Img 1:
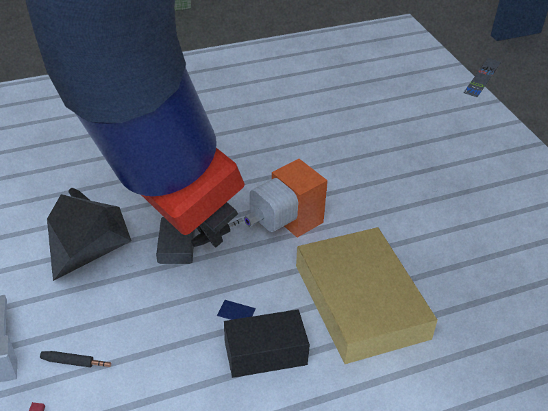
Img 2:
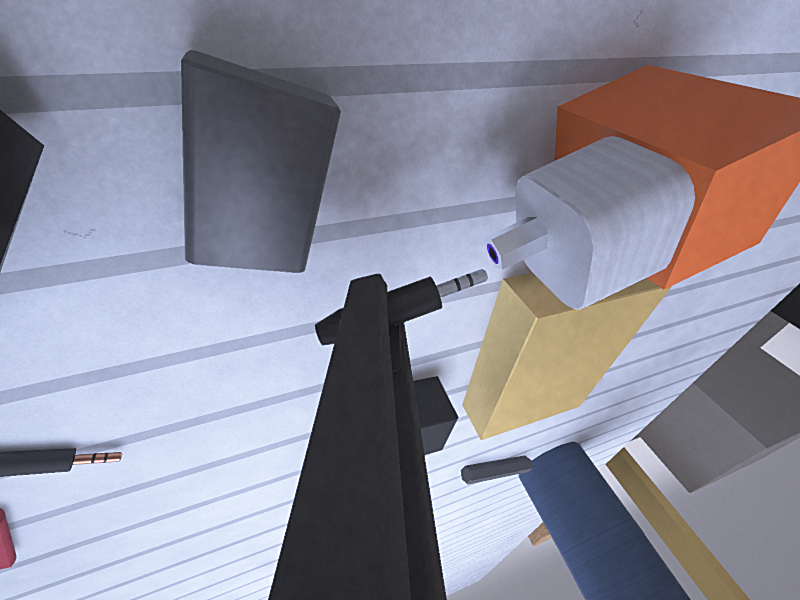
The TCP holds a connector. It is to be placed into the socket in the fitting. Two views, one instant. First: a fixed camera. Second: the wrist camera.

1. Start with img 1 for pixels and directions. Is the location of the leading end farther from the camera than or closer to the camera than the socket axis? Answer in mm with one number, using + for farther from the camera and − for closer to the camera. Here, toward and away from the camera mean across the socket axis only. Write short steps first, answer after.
Img 1: leading end at (242, 219), socket at (247, 221)
Img 2: leading end at (485, 274), socket at (492, 253)
Let g be the gap along the axis, d the offset away from img 1's camera, and s the offset downward in img 1
s ≈ -3.1 mm
In img 1 it looks 2.7 mm out along the axis: 0.9 g + 0.44 d = 2.7
In img 2 it looks 4.1 mm across the axis (down is positive): -1.0 d + 0.07 s = 4.1
Solving: g = 5.1 mm, d = -4.3 mm
Answer: -4.3
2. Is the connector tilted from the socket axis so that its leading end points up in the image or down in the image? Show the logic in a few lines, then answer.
Leading end at (242, 219)
30 mm back along its center line: (210, 235)
If it were straight, that would be at (212, 235)
The difference has a component of 1.6 px up in the image
At about 1.28 px/mm, that's 1.6 / 1.28 = 1.2 mm
Its rear end leans asin(1.2 / 30) = 2° that way, so its leading end points down in the image
Answer: Down
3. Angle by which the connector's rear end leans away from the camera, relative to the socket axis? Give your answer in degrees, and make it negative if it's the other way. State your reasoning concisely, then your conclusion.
If it were straight, the connector would be seen about 64° from end-on
It's seen about 70° from end-on
Its rear end leans 70 - 64 = 6° farther from the camera, so its leading end points closer to the camera
Answer: +6
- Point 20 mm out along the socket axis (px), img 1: (227, 232)
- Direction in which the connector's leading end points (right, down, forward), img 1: [0.83, -0.40, 0.39]
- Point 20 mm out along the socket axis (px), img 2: (426, 285)
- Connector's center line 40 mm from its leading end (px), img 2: (340, 327)
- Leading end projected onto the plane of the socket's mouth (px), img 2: (503, 266)
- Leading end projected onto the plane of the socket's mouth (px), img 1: (247, 217)
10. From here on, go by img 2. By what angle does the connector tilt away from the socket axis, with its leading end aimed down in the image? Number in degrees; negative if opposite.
+5
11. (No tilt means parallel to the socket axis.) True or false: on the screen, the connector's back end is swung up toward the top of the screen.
True
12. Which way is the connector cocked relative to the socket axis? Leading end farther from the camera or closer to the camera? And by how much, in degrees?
Farther, 2°
